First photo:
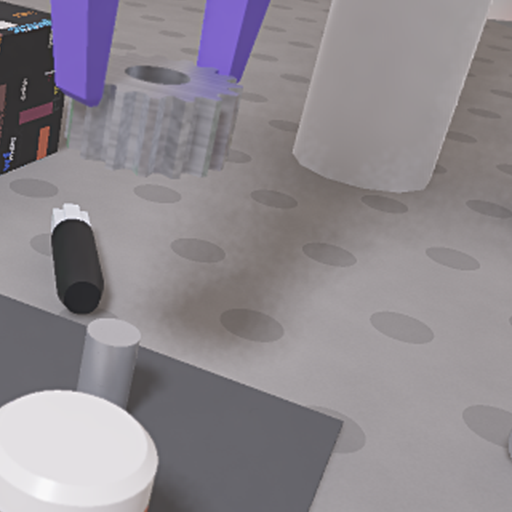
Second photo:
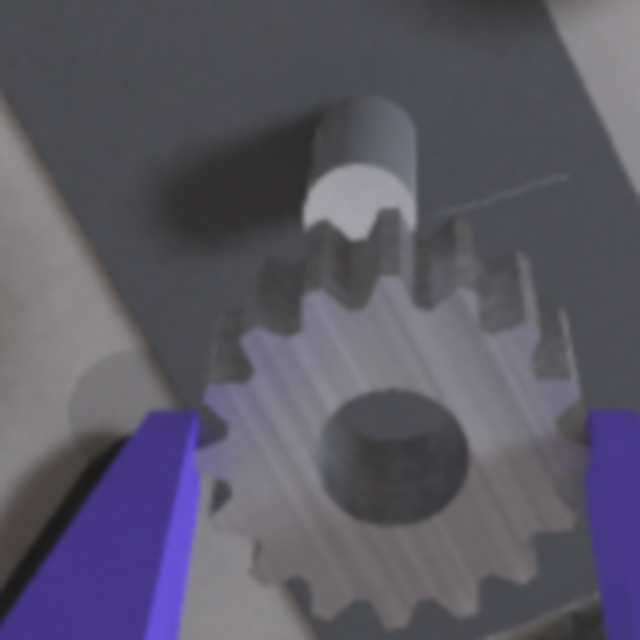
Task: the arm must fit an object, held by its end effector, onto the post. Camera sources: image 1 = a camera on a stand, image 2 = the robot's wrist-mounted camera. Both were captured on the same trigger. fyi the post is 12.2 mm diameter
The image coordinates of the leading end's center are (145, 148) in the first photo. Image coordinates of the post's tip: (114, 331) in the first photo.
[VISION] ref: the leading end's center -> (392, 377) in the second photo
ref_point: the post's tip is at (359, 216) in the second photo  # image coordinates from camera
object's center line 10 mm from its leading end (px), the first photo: (153, 98)
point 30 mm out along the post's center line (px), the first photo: (136, 210)
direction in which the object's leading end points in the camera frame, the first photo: [-0.10, 0.87, 0.48]
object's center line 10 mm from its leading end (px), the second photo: (392, 431)
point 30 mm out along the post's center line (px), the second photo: (349, 335)
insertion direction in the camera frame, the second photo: [0.02, -0.33, 0.94]
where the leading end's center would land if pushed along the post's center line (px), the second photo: (399, 187)
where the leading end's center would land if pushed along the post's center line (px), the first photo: (109, 343)
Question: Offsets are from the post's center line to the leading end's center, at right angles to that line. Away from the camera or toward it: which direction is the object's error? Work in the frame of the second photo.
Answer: Toward the camera.
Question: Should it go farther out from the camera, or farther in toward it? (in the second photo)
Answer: Farther out from the camera, 4 mm.
